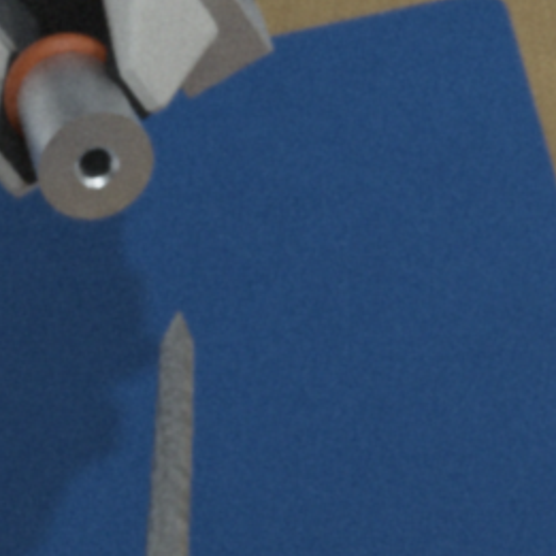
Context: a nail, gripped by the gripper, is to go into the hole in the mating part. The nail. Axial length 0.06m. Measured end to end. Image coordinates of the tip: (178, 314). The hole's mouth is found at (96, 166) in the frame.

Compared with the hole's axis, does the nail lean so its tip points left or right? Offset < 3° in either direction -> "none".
Right
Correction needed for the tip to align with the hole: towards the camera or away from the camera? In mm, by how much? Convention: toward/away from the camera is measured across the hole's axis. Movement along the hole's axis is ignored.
Towards, 5.3 mm
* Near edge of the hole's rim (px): (90, 152)
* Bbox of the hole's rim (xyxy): [80, 150, 113, 181]
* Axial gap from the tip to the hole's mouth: 25.6 mm
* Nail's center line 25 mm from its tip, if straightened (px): (264, 502)
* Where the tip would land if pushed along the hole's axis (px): (124, 194)
